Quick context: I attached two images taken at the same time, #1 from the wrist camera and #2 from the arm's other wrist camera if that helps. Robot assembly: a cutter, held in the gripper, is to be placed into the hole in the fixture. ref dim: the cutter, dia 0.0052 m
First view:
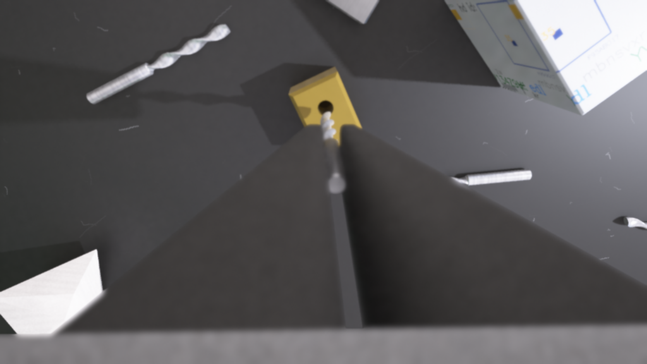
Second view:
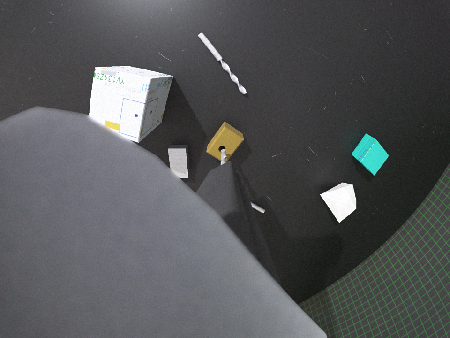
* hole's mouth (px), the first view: (325, 108)
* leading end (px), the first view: (326, 117)
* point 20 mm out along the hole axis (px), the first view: (327, 119)
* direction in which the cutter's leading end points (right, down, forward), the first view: [-0.03, -0.38, 0.92]
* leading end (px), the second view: (224, 150)
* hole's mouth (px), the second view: (222, 149)
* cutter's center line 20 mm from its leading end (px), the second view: (224, 160)
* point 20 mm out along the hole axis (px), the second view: (221, 158)
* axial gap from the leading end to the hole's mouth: 6.1 mm
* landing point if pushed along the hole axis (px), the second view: (224, 147)
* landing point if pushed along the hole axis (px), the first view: (325, 113)
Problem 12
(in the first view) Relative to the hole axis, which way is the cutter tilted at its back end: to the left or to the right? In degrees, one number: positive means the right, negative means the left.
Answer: 0.0
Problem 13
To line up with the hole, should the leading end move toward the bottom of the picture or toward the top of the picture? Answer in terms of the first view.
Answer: up
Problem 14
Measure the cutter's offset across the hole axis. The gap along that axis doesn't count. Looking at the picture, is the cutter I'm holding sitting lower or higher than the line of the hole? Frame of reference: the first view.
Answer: lower
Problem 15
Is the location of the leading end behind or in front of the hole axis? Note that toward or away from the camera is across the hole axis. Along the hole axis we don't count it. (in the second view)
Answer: in front
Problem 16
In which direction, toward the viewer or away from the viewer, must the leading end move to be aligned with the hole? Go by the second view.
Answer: away
